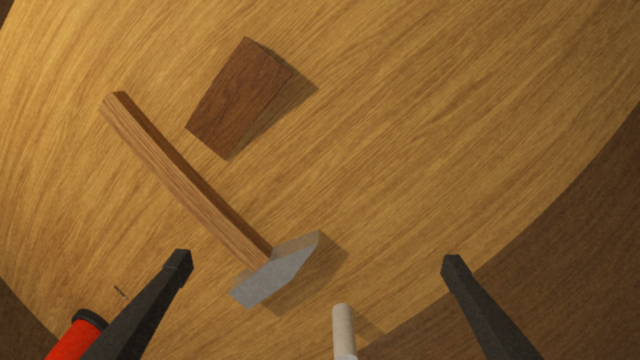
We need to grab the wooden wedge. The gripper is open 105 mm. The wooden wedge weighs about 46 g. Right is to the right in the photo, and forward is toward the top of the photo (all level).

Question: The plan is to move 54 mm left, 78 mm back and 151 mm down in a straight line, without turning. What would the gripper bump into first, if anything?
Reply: Nothing
